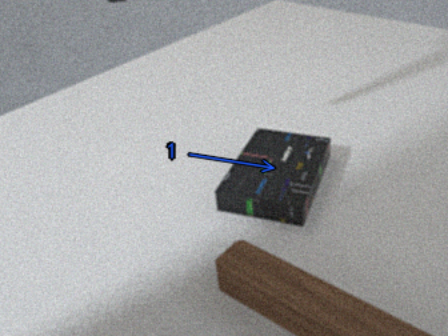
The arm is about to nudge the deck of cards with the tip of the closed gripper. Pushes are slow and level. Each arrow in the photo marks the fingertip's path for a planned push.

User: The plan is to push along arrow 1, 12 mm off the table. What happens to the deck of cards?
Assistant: It slides along with almost no turn.
